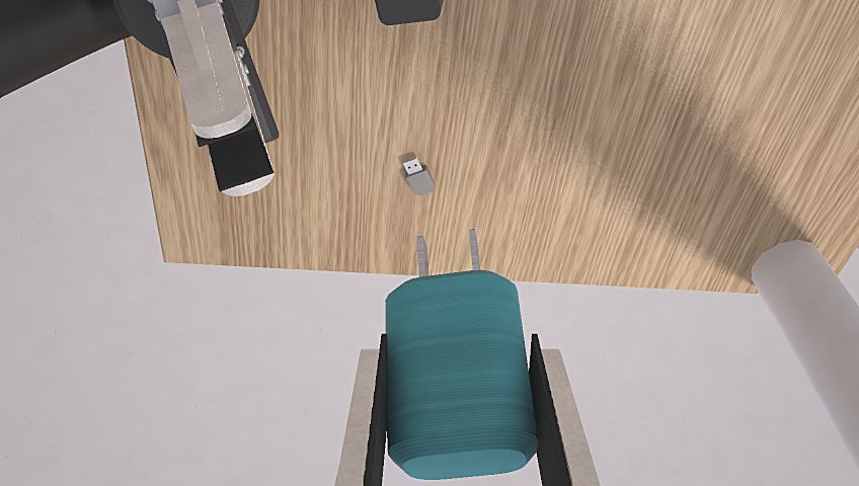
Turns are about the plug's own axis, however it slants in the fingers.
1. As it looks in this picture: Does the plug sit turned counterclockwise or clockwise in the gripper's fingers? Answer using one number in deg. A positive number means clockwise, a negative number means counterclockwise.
-9.0
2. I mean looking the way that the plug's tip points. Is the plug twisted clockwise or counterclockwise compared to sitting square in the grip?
counterclockwise
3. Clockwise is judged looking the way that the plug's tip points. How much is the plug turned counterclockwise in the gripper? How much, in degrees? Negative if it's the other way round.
9.0
